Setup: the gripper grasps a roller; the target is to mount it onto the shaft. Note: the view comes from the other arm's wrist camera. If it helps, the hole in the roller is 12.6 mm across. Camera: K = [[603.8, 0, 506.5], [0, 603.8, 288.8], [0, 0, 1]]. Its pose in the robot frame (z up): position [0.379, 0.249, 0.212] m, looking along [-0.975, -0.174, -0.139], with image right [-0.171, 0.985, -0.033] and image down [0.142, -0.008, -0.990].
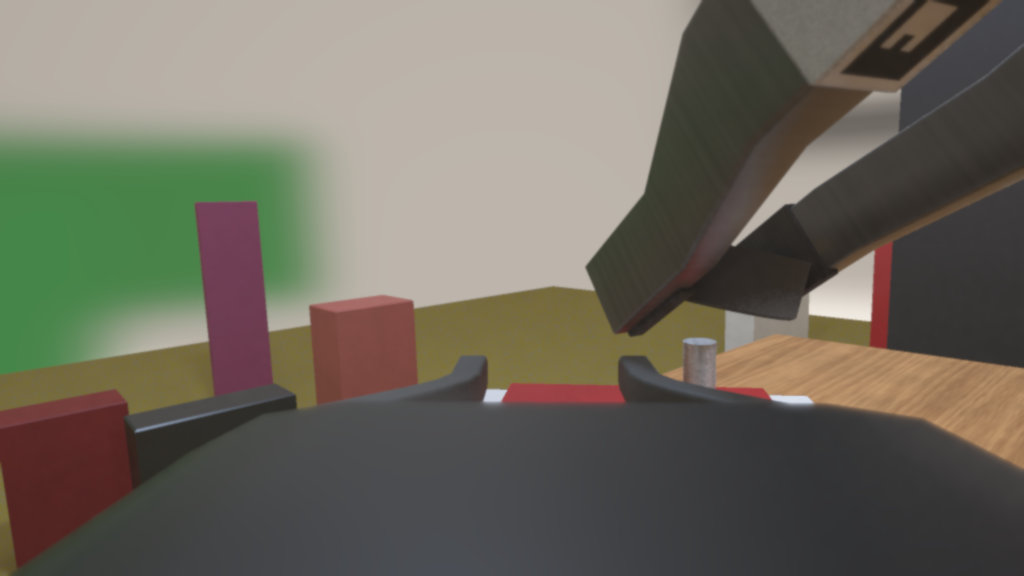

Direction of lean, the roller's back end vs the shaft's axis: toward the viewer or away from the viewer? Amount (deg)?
away, 5°

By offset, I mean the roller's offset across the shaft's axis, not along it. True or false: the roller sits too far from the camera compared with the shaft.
False

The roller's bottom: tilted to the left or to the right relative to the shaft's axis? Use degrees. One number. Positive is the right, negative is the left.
-13

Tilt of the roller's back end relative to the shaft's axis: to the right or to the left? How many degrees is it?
right, 13°

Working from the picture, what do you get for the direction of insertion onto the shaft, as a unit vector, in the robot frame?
[0.00, 0.00, -1.00]

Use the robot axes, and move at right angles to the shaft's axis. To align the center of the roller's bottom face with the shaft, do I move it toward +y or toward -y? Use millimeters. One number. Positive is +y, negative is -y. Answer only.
2.4
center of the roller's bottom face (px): [701, 298]
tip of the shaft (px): [699, 341]
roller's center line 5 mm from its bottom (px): [706, 279]
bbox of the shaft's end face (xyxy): [683, 337, 716, 344]
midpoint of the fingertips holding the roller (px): [692, 287]
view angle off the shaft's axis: 77°
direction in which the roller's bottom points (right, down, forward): [-0.20, 0.97, 0.12]
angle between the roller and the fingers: 49°

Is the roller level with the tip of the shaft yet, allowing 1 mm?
no
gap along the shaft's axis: 16.4 mm
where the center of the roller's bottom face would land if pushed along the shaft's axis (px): [700, 358]
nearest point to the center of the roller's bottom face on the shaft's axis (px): [700, 287]
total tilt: 14°
